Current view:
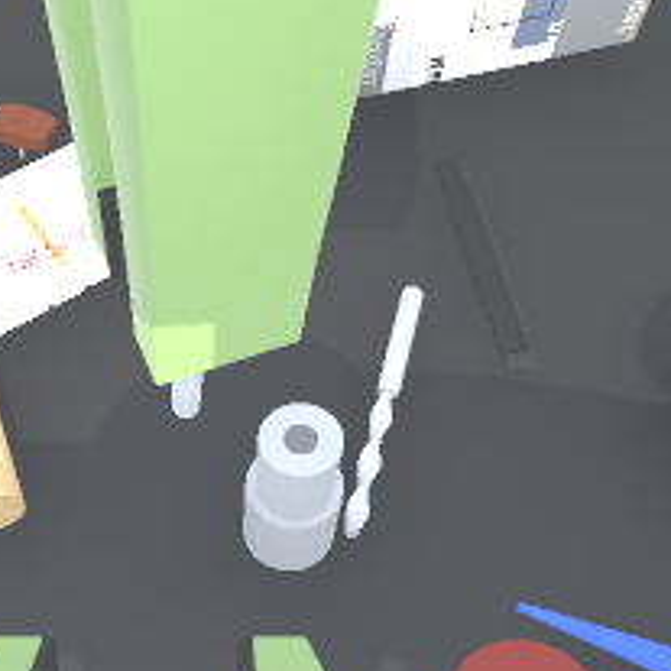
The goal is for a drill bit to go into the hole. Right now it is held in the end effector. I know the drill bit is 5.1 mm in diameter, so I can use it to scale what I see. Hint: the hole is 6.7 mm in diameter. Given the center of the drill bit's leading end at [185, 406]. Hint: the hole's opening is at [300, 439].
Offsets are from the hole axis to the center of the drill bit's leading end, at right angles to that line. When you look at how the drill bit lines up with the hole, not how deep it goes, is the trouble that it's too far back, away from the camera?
Yes

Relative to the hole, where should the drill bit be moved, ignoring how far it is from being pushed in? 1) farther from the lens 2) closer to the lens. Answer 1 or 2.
2

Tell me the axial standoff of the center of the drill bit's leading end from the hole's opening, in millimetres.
8.1 mm

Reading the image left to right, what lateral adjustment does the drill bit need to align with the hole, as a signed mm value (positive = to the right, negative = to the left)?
+21.8 mm

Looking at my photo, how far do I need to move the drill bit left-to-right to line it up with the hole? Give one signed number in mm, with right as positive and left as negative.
+21.8 mm

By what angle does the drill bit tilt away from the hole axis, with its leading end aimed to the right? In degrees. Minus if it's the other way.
-3

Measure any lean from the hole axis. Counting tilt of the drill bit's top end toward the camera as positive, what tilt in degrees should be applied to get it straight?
-13°

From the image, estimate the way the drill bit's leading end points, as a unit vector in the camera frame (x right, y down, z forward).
[0.01, 0.22, 0.98]

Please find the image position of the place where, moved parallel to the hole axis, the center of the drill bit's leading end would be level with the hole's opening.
[187, 429]
